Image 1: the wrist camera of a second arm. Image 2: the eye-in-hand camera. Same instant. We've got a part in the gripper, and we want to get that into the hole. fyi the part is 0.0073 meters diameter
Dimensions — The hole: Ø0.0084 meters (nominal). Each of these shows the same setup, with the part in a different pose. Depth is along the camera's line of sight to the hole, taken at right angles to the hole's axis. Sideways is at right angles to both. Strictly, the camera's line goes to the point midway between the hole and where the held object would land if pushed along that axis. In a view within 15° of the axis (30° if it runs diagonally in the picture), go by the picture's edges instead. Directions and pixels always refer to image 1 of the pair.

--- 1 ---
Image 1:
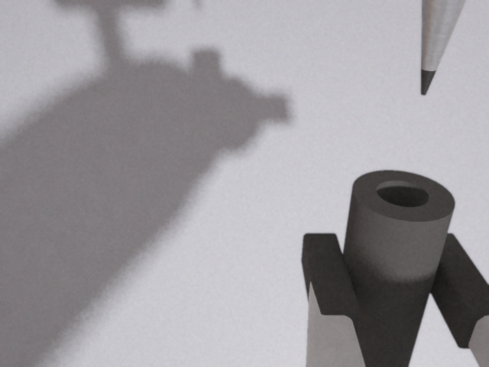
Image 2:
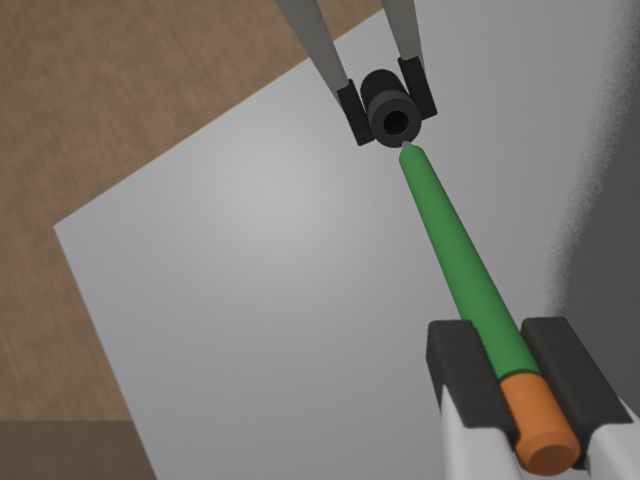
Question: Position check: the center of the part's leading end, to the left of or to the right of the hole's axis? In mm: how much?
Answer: 0.0 mm

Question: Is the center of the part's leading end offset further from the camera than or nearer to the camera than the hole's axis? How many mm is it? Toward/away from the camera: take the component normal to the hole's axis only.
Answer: 0.0 mm

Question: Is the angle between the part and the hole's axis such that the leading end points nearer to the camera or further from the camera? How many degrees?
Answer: 0 deg

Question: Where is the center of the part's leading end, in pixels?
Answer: x=423, y=94

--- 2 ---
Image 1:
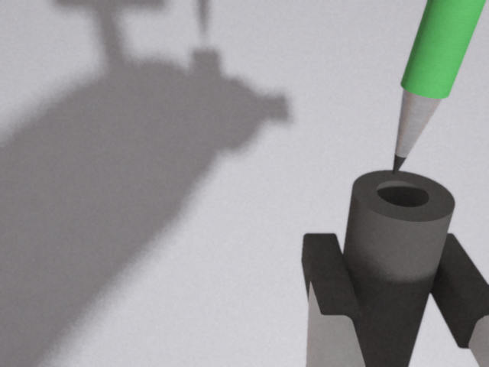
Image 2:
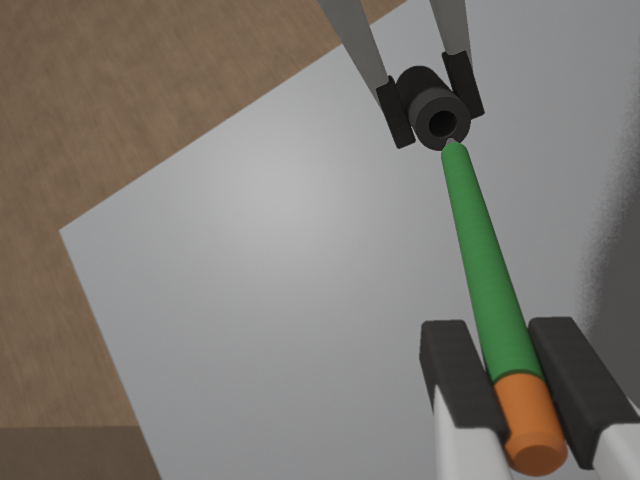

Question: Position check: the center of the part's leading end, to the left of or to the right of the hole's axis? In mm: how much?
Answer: Left, 1.9 mm

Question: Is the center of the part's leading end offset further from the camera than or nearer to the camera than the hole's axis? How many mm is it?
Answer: Further, 3.4 mm

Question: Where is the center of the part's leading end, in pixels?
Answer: x=394, y=173

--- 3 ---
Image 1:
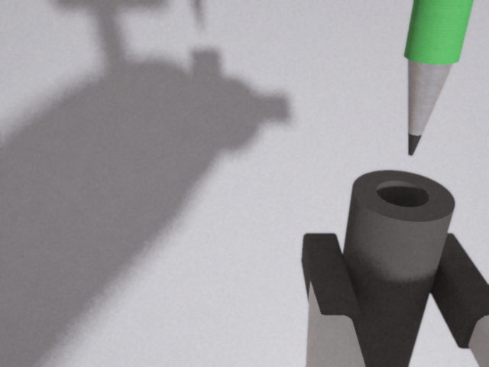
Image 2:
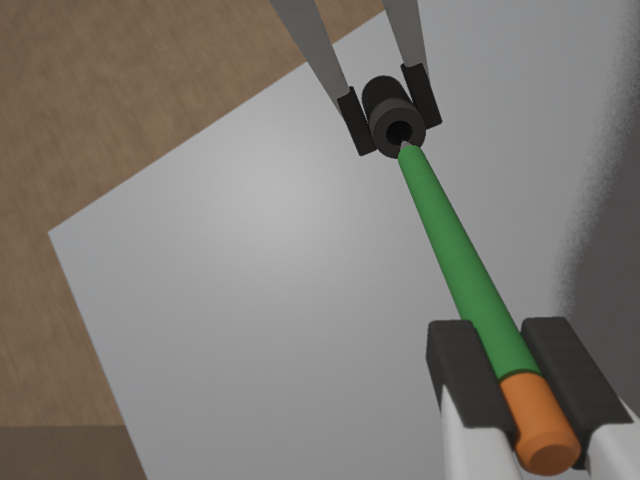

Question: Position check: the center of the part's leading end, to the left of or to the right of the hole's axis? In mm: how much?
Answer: 0.0 mm

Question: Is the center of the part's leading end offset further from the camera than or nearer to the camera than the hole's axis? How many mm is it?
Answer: Nearer, 0.2 mm

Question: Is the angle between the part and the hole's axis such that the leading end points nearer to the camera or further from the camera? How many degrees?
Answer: 0 deg

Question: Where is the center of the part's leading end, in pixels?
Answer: x=410, y=154

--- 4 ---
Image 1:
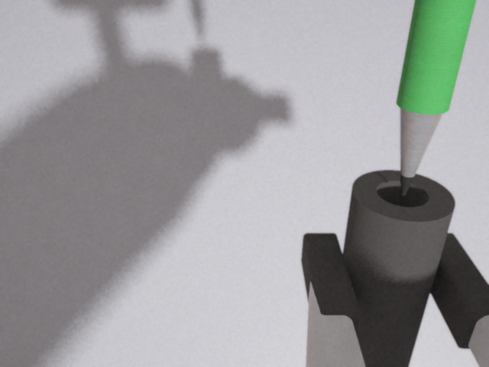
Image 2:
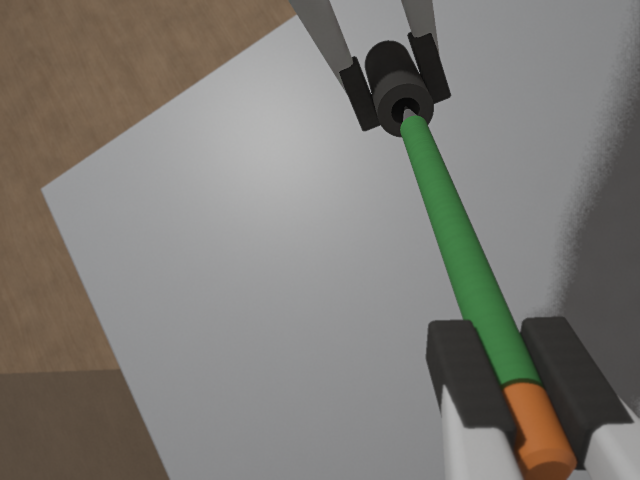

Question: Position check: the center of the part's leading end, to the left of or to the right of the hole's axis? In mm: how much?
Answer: Right, 0.2 mm

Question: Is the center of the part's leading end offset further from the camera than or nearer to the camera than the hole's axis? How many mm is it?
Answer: Nearer, 1.4 mm

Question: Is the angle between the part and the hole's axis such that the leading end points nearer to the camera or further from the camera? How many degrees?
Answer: 0 deg

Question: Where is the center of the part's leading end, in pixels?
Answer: x=403, y=194

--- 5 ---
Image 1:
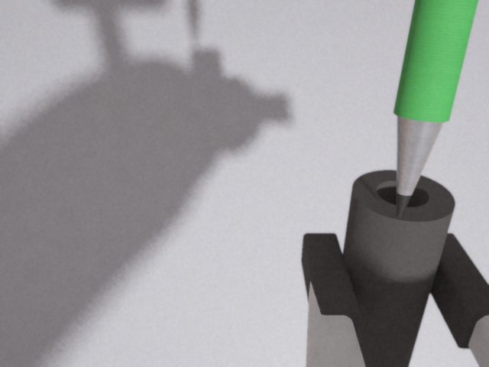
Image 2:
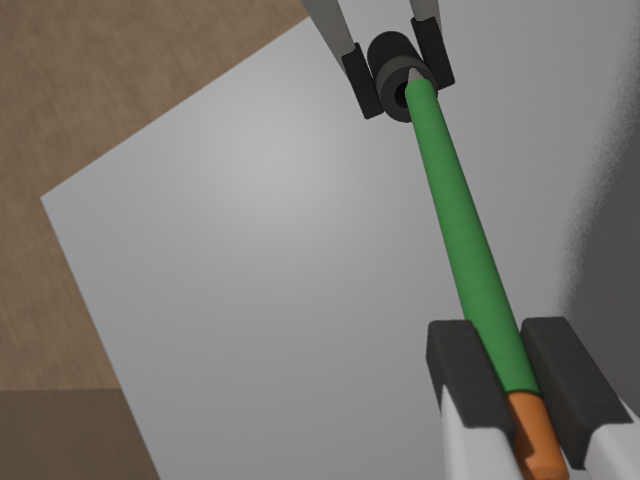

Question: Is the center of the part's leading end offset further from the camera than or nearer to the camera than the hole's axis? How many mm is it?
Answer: Nearer, 8.5 mm

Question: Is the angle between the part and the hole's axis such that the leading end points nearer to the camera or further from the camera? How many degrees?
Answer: Nearer, 10 deg

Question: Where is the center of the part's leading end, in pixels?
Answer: x=399, y=216
